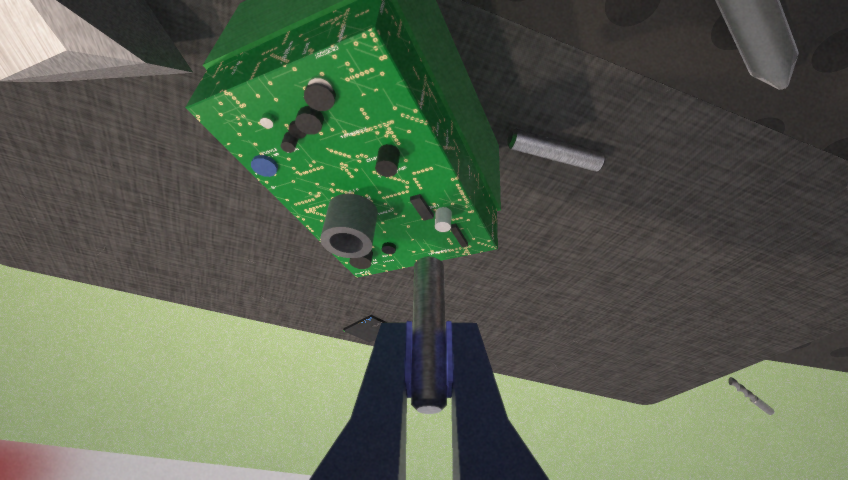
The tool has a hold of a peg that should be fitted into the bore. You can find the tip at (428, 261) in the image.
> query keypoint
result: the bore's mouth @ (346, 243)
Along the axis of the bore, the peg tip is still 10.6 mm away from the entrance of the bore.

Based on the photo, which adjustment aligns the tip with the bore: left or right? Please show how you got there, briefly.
Tip at (428, 261), bore at (346, 243)
Gap along the axis ≈ 10.6 mm
Pushed straight in, it lands at (431, 231)
Its miss has a component of 82.3 px right
Scale that way ≈ 3.44 px/mm
Offset = 82.3 / 3.44 = 23.9 mm
So: Left

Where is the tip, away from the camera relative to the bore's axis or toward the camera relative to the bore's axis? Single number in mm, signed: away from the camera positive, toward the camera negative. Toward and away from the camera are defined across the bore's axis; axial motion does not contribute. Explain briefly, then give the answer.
Tip at (428, 261), bore at (346, 243)
Gap along the axis ≈ 10.6 mm
Pushed straight in, it lands at (431, 231)
Its miss has a component of 24.2 px toward the camera
Scale that way ≈ 2.05 px/mm
Offset = 24.2 / 2.05 = 11.8 mm
So: -11.8

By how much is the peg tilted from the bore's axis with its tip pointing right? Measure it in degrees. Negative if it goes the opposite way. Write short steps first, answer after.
Tip at (428, 261)
30 mm back along its center line: (429, 368)
If it were straight, that would be at (420, 368)
The difference has a component of 8.5 px right
At about 4.27 px/mm, that's 8.5 / 4.27 = 2.0 mm
Its back end leans asin(2.0 / 30) = 4° that way, so its tip points left
So: -4
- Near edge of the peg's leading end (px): (430, 256)
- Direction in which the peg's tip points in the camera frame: [0.00, -0.80, 0.60]
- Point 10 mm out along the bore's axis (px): (340, 271)
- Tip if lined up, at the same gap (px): (340, 272)
